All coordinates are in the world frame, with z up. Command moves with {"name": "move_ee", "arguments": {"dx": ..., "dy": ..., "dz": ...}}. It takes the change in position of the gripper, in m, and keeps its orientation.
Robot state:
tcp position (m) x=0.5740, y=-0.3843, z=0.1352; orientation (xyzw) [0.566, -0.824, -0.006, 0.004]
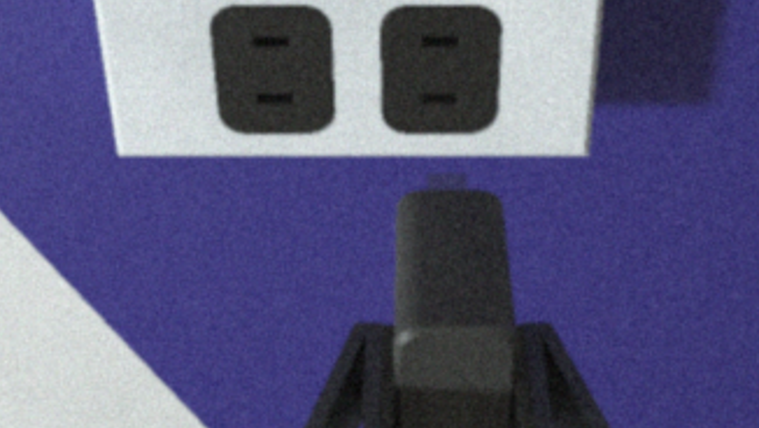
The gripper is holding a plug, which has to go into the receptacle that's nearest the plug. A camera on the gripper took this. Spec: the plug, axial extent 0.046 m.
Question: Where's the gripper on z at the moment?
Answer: 0.1352

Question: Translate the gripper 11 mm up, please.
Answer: {"name": "move_ee", "arguments": {"dx": 0.0000, "dy": 0.0000, "dz": 0.0110}}

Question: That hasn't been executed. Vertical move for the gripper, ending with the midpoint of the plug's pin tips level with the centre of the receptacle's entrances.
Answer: {"name": "move_ee", "arguments": {"dx": 0.0000, "dy": 0.0000, "dz": -0.0443}}

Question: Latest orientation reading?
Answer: [0.566, -0.824, -0.006, 0.004]
